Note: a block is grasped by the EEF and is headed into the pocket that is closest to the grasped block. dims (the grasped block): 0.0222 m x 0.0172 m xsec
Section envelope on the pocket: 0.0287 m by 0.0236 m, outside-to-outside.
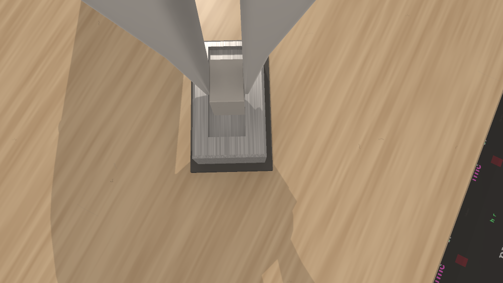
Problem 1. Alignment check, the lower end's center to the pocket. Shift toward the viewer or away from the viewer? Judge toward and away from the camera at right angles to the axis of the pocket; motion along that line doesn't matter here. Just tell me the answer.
toward
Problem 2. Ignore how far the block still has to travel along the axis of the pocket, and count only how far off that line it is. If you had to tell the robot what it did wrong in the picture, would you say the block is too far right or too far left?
I'd say it's too far right.
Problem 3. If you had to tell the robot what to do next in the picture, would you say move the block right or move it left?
I'd say move it left.
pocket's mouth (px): [226, 114]
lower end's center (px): [229, 96]
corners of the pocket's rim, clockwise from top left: [208, 93], [244, 93], [245, 136], [208, 137]
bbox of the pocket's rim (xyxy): [208, 93, 245, 137]
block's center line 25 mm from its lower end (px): [226, 80]
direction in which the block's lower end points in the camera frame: [-0.01, 0.20, 0.98]
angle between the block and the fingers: 0.0 degrees
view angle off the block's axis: 18.8 degrees
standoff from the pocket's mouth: 28 mm
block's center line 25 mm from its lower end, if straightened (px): [226, 80]
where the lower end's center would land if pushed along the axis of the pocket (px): [231, 110]
